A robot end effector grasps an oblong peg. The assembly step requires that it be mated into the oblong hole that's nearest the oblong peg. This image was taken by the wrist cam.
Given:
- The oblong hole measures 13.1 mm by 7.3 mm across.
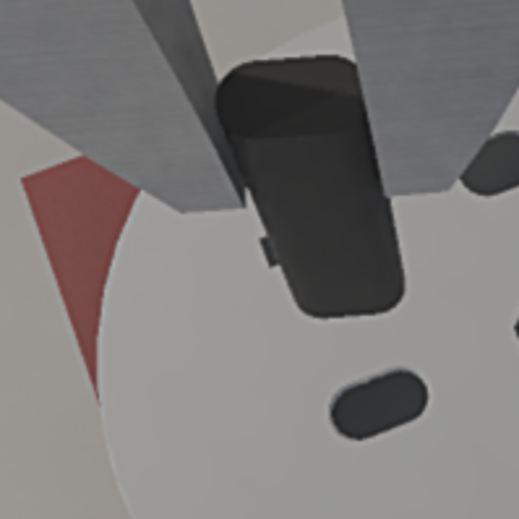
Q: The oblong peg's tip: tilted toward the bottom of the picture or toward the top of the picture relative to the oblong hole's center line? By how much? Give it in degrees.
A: Down, 0.2°
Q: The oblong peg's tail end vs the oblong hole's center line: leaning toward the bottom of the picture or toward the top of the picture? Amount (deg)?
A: Up, 0.2°
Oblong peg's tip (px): (349, 286)
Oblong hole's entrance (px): (380, 403)
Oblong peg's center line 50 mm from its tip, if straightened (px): (308, 130)
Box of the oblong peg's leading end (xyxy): [292, 255, 405, 318]
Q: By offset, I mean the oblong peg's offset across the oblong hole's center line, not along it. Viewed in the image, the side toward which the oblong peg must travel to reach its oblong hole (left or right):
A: Right
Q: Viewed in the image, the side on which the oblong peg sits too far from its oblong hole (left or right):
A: Left
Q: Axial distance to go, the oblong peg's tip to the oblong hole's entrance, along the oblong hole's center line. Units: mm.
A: Unclear when looking along the axis: roughly 17 to 42 mm. A side view would settle it.
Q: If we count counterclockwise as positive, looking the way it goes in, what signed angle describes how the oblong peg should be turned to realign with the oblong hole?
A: 17.4°
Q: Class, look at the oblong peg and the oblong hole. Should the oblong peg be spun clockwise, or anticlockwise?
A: anticlockwise
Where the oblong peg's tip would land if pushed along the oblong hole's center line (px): (369, 366)
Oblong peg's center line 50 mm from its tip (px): (301, 128)
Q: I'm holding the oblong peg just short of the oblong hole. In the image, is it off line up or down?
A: up
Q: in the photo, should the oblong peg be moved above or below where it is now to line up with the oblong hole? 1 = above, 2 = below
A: 2
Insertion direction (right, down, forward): [0.01, 0.30, 0.95]
